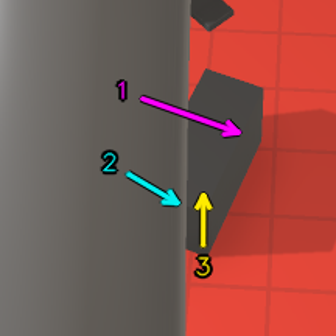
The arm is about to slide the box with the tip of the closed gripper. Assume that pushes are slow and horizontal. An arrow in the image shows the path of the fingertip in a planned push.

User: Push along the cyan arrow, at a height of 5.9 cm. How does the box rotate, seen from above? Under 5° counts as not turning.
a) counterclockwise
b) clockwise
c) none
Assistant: a
